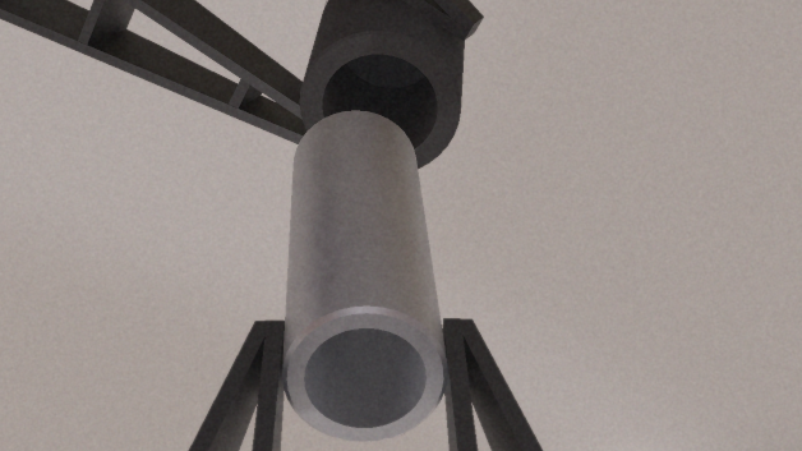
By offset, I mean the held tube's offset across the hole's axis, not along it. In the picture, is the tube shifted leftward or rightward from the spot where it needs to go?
It's shifted leftward.
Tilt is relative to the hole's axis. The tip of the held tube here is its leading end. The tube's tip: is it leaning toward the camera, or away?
away
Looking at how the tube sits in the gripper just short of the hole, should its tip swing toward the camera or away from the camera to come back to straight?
Its tip should swing 6° toward the camera.
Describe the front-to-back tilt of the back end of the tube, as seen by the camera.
Leaning toward the camera
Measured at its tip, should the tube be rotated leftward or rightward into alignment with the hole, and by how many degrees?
Rightward, 6°
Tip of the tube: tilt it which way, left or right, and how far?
6° to the right
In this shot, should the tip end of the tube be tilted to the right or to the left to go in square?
It should be tilted to the right.
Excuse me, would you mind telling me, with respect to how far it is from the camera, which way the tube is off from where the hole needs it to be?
Too near the camera
